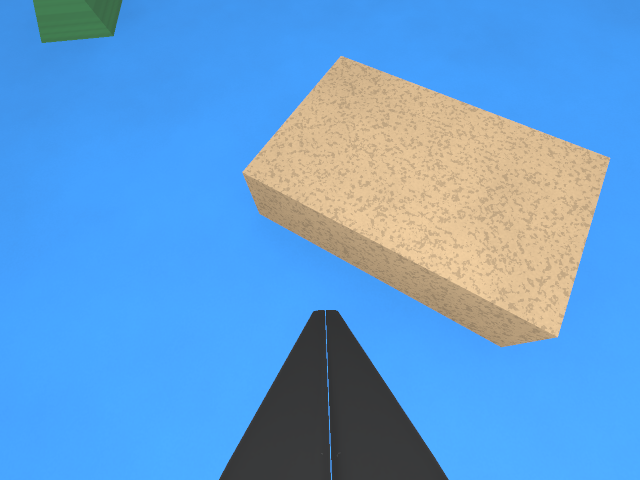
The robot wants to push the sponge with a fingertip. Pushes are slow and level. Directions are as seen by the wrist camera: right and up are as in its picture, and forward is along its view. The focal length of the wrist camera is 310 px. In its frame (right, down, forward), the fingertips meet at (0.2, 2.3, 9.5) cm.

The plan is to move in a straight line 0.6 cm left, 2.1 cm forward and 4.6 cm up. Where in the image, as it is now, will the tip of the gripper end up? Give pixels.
(308, 177)

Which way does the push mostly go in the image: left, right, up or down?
up

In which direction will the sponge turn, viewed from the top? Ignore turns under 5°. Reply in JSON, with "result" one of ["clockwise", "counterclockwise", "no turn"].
{"result": "clockwise"}
